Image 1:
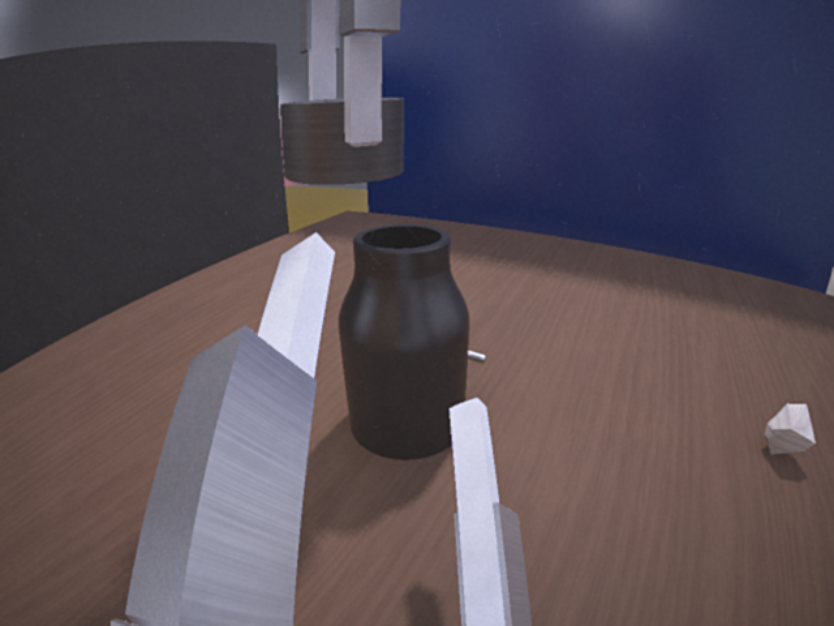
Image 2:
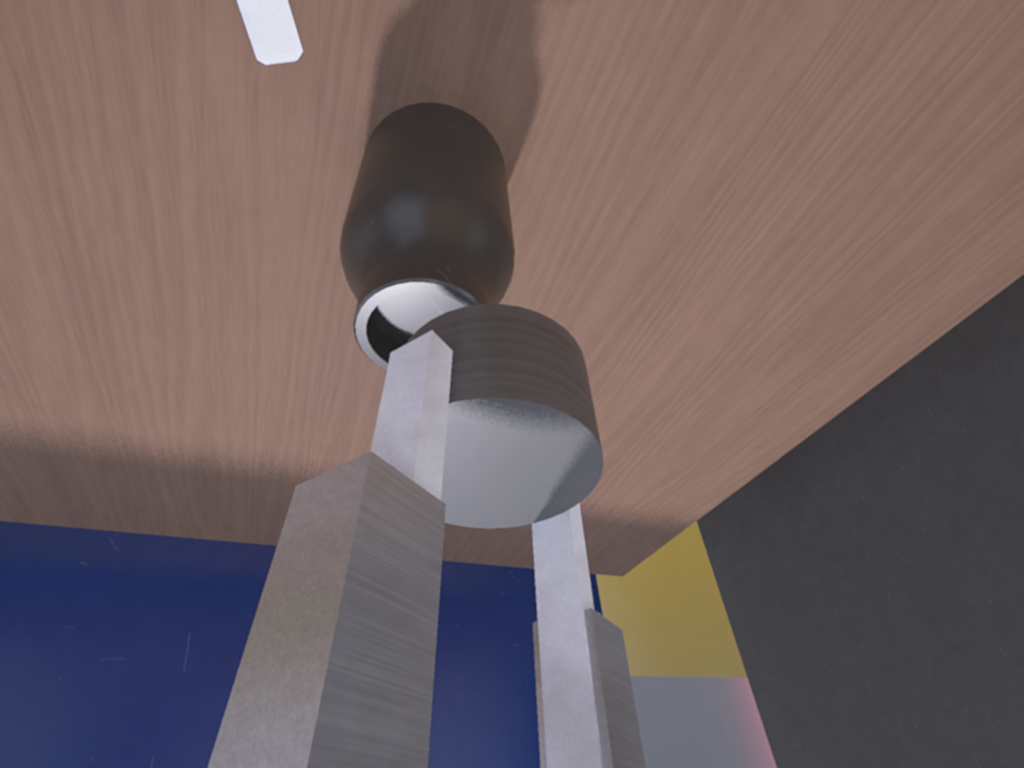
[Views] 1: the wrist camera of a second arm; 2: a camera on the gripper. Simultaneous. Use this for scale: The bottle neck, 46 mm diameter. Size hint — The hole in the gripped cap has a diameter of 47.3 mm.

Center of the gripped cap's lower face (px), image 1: [343, 171]
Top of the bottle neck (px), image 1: [401, 236]
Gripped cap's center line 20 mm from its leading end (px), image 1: [342, 125]
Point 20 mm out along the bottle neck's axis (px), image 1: [400, 194]
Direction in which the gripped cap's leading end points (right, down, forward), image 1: [-0.02, 0.87, 0.50]
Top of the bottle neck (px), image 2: [423, 335]
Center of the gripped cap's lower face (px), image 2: [492, 378]
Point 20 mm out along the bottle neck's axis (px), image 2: [420, 380]
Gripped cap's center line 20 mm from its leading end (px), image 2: [493, 435]
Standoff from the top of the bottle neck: 33.0 mm
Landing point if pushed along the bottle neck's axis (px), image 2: [488, 301]
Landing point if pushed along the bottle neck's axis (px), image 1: [348, 244]

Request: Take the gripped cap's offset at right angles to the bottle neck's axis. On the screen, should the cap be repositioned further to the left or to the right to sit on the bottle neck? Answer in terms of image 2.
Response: It should be repositioned further to the left.

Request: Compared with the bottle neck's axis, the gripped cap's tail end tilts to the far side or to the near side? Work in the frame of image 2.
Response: Near side

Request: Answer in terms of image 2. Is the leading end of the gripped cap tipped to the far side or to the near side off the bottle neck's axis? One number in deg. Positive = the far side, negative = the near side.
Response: 3

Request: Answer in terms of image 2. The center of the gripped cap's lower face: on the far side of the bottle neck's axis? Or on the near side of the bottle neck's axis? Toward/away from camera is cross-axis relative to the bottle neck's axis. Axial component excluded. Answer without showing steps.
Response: Near side

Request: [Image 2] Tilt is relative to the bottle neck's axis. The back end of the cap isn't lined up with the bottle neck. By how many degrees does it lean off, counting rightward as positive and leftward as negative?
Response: -2°

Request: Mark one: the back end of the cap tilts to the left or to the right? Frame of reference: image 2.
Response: left

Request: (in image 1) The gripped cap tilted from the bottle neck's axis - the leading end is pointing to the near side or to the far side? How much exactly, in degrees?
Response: Far side, 3 degrees

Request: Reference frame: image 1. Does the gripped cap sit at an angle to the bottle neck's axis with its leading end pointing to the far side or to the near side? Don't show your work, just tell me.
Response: Far side
